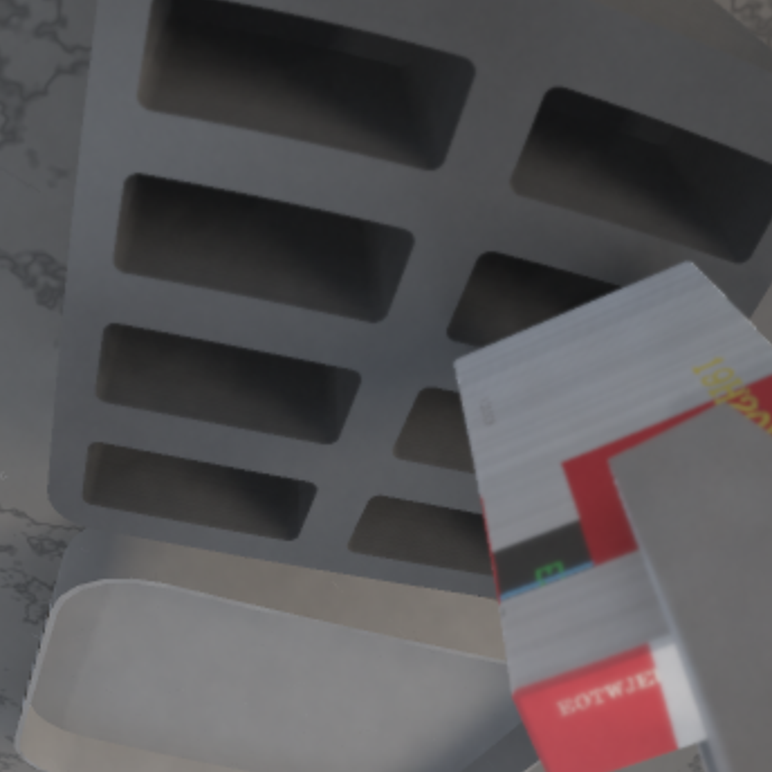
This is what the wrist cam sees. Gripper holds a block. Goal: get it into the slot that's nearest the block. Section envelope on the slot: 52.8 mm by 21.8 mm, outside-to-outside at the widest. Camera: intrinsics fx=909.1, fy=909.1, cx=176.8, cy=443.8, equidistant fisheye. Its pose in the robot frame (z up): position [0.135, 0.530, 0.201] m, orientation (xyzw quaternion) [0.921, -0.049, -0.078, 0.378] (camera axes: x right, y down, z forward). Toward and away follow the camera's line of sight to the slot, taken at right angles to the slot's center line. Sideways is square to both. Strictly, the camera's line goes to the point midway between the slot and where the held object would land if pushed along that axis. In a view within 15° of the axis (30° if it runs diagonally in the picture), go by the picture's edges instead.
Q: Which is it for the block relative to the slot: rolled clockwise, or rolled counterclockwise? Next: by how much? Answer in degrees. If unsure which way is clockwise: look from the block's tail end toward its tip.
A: 42 degrees counterclockwise
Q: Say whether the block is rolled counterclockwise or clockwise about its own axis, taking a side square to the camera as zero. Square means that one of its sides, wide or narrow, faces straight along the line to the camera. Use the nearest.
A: clockwise
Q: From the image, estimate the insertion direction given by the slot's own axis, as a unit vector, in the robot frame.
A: [0.00, 0.00, -1.00]
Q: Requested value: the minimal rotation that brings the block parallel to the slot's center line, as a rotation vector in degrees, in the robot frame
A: [16, 2, 0]
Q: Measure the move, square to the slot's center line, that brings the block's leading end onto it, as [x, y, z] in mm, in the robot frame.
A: [1.2, -0.4, 0.0]
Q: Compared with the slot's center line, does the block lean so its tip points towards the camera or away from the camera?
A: away
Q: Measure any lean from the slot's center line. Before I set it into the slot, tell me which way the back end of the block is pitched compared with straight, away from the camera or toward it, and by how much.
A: Toward the camera by 15°
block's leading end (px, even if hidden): [587, 350]
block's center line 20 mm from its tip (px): [612, 397]
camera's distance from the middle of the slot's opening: 18.3 cm
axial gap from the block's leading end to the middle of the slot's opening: 0.008 m
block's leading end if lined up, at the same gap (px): [593, 351]
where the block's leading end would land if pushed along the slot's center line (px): [578, 324]
